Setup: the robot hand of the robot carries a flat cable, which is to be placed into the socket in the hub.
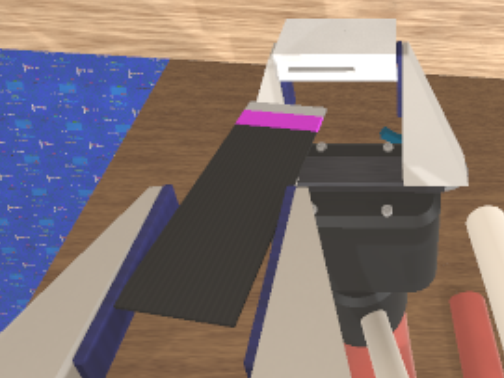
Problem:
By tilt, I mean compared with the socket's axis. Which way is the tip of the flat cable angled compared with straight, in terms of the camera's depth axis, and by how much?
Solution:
Away from the camera, 4°

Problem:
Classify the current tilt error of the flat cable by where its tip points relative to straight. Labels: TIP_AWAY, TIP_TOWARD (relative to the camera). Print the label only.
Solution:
TIP_AWAY

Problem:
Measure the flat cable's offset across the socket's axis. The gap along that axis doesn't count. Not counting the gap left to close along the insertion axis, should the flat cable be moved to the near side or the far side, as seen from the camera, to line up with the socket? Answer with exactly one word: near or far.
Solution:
far

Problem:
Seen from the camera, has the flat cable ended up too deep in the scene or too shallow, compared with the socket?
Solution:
Too shallow

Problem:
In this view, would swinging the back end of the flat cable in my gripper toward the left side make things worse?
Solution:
Yes

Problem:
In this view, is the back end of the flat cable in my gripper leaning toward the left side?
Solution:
Yes

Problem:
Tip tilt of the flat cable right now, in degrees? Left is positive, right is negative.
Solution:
-9°

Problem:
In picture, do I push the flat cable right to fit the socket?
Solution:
Yes

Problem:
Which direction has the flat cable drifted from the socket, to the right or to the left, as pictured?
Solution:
It has drifted to the left.

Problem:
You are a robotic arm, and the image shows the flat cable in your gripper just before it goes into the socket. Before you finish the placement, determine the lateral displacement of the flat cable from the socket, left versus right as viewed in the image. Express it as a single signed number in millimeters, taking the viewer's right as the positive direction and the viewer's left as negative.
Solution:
-7.1 mm
